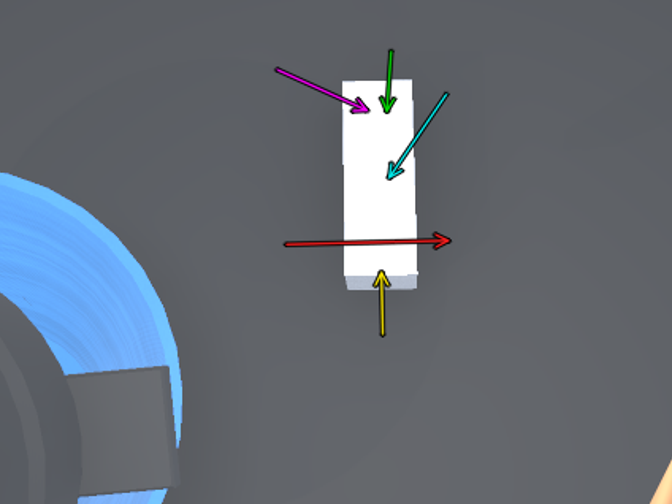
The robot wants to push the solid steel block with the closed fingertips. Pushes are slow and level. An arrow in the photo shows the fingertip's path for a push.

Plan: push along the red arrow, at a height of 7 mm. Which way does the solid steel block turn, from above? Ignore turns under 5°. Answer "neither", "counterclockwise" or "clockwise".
counterclockwise
